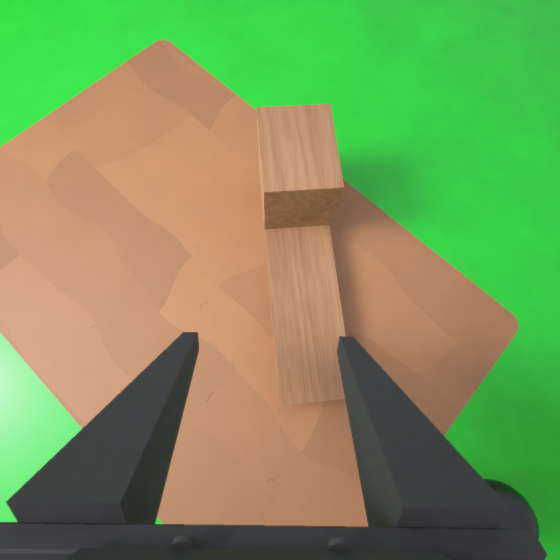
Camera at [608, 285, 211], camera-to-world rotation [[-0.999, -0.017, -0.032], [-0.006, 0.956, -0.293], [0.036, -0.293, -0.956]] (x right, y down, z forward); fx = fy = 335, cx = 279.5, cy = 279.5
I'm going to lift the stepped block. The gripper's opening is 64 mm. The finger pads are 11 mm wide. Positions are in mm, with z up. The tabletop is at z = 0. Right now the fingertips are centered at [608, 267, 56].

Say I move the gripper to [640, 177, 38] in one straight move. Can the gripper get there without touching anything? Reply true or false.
false

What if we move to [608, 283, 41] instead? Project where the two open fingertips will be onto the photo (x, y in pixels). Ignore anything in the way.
[201, 376] and [333, 379]

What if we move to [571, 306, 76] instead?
[278, 439] and [450, 442]

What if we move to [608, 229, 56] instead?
[204, 261] and [334, 265]

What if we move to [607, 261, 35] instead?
[209, 333] and [331, 336]
